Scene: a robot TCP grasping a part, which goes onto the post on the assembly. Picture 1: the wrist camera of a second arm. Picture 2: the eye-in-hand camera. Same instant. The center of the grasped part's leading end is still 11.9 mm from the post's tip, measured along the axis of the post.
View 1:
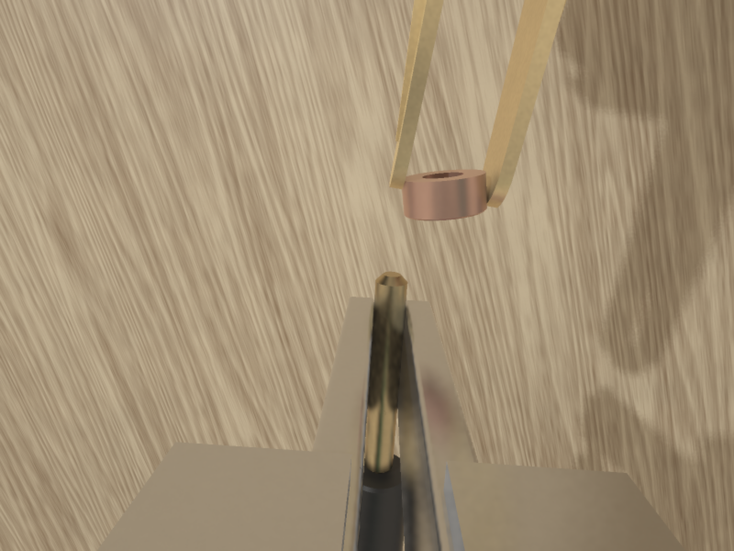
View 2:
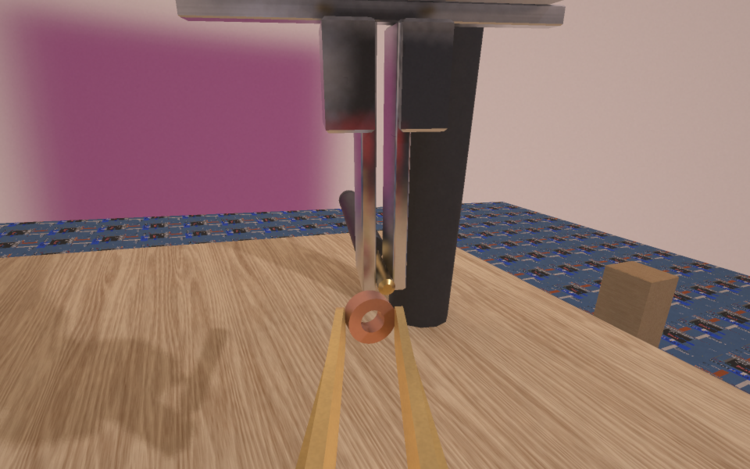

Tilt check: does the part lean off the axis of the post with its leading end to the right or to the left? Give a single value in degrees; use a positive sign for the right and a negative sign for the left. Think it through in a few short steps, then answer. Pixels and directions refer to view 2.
Leading end at [366, 311]
10 mm back along its center line: [376, 326]
If it were straight, that would be at [371, 327]
The difference has a component of 5.1 px to the right
At about 3.4 px/mm, that's 5.1 / 3.4 = 1.5 mm
Its back end leans asin(1.5 / 10) = 9° that way, so its leading end points to the left
=> -9

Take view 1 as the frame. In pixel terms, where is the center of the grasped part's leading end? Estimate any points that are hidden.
[445, 212]

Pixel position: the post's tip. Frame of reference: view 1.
[392, 274]

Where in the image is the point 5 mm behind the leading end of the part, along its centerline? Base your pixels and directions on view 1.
[443, 184]

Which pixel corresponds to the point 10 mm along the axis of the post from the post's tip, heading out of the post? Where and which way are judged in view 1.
[395, 221]

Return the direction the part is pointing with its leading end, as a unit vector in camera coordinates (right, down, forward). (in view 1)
[0.10, 0.95, 0.30]

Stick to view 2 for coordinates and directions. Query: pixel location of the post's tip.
[387, 288]

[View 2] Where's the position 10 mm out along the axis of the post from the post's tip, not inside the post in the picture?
[393, 301]

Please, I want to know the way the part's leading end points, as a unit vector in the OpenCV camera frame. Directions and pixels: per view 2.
[-0.30, -0.27, 0.91]

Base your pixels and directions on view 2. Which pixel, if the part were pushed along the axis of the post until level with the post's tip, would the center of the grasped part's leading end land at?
[362, 295]

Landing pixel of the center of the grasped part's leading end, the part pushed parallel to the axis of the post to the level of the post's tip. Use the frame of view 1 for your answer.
[438, 274]

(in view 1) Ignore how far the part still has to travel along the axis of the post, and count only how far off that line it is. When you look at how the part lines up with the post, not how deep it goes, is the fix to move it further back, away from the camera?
No

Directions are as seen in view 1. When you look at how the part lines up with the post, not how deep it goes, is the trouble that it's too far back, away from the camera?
Yes
